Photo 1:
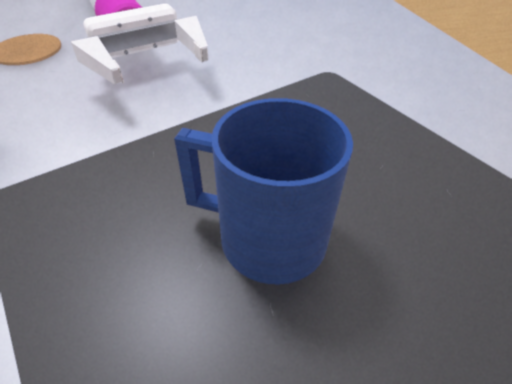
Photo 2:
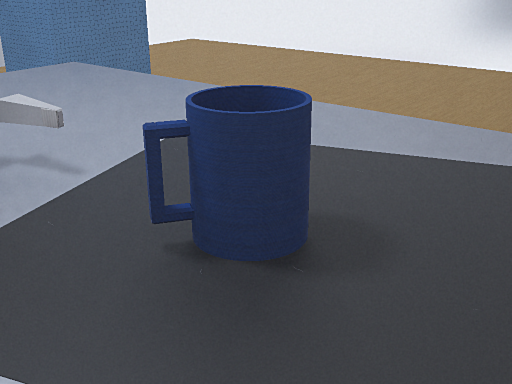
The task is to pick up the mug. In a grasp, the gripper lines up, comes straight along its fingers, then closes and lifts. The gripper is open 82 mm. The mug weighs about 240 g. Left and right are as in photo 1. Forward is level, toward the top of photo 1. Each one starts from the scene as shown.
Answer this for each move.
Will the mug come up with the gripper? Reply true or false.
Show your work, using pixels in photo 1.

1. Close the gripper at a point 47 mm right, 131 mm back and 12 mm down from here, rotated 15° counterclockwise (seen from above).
Open fingertips: (152, 190) and (236, 139)
Their height above the table: 39 mm
Way in: clear.
Between the pads: nothing. They close 7 mm short of it.
Answer: false

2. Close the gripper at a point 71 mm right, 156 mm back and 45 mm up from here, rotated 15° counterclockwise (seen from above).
Open fingertips: (166, 151) and (268, 94)
Their height above the table: 96 mm
Way in: clear.
The fingers overlap it by 4 mm from their tips.
They only catch its edge, so the first finger pushes it aside.
Answer: false

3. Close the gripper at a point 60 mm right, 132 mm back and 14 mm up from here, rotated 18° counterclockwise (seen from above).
Open fingertips: (165, 165) and (249, 112)
Their height above the table: 65 mm
Way in: clear.
The fingers overlap it by 3 mm from their tips.
They only catch its edge, so the first finger pushes it aside.
Answer: false
